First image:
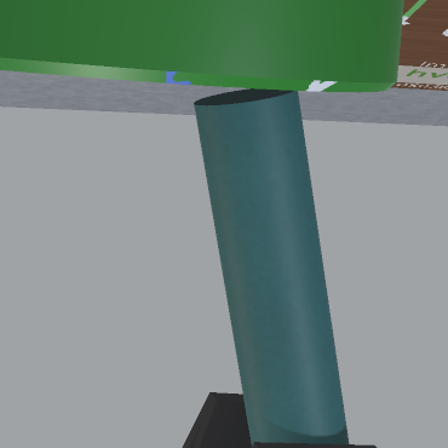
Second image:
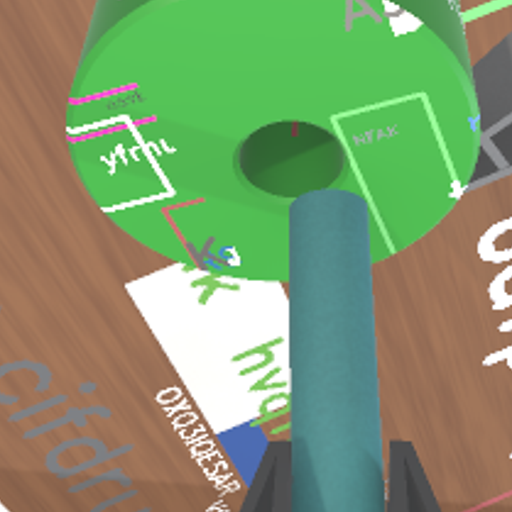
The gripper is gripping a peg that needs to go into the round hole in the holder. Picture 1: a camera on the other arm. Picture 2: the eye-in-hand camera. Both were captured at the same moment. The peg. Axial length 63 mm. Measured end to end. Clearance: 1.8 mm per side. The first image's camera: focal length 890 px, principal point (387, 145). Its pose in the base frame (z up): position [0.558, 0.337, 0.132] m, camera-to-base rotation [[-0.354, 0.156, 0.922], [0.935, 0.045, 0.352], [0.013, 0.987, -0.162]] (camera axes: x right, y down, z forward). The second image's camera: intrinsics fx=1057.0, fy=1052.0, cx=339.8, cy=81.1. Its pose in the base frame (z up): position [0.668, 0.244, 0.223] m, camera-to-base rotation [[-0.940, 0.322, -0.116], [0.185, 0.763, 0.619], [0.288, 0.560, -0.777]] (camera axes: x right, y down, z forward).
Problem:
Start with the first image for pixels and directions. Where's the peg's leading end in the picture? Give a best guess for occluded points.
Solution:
(246, 95)
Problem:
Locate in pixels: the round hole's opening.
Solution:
(167, 71)
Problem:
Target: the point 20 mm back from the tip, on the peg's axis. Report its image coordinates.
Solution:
(272, 260)
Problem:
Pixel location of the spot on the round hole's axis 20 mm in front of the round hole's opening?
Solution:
(156, 241)
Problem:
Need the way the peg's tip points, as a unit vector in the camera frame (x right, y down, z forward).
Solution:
[-0.12, -0.97, -0.20]
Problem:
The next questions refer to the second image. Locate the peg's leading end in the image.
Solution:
(328, 210)
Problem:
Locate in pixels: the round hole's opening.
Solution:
(291, 164)
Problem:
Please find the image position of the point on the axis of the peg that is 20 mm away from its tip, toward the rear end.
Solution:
(332, 333)
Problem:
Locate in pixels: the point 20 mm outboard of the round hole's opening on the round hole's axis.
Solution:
(288, 267)
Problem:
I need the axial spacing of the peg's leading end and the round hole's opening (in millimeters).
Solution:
2.0
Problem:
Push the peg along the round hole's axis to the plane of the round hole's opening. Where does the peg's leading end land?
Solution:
(328, 200)
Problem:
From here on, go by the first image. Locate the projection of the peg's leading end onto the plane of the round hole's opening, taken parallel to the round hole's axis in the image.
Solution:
(247, 78)
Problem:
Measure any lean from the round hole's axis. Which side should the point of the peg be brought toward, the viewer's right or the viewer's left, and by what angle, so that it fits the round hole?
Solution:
The viewer's right, 12.9°
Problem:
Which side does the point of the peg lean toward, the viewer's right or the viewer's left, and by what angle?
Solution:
The viewer's left, 12.9°
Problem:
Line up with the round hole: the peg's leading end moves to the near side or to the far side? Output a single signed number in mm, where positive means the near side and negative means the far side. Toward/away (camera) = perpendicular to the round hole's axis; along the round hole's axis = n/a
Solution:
-2.5
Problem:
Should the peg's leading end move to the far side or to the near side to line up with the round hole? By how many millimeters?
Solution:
2.5 mm to the far side
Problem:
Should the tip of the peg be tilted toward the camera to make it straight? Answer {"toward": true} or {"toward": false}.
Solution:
{"toward": false}
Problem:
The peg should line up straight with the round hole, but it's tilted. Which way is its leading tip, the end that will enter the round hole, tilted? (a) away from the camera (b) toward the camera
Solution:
b
